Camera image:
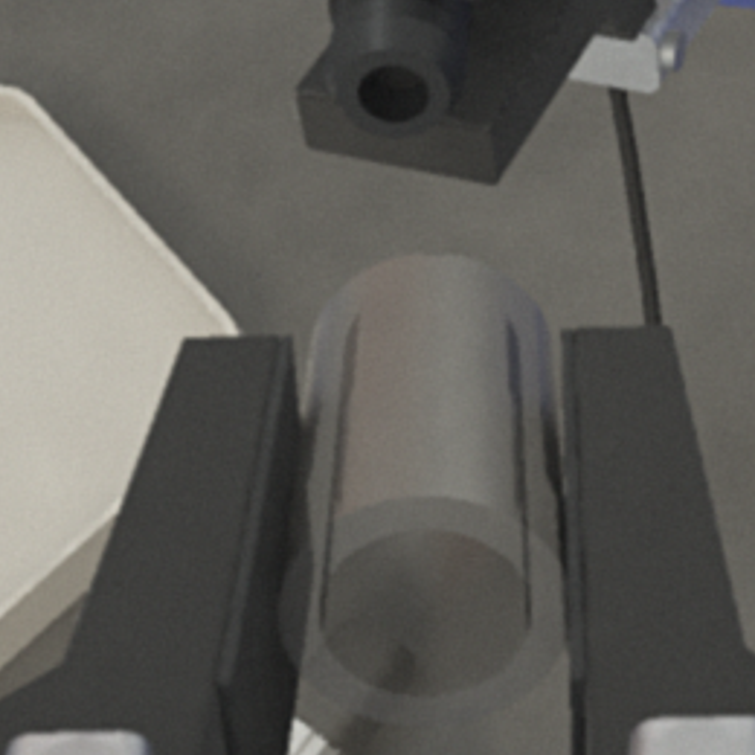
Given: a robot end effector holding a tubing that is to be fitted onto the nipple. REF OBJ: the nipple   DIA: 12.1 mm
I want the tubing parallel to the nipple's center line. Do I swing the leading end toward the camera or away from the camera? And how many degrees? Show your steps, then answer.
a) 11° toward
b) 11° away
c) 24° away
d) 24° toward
Leading end at (432, 355)
20 mm back along its center line: (427, 535)
If it were straight, that would be at (413, 578)
The difference has a component of 39.6 px toward the camera
At about 10.69 px/mm, that's 39.6 / 10.69 = 3.7 mm
Its back end leans asin(3.7 / 20) = 11° that way, so its leading end points away from the camera
Answer: a
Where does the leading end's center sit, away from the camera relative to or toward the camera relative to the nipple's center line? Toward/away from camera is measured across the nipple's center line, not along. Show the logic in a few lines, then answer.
Leading end at (432, 355), nipple at (393, 94)
Gap along the axis ≈ 31.4 mm
Pushed straight on, it lands at (453, 93)
Its miss has a component of 7.2 px toward the camera
Scale that way ≈ 9.54 px/mm
Offset = 7.2 / 9.54 = 0.8 mm
Answer: toward
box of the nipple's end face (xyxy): [337, 48, 449, 138]
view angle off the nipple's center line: 37°
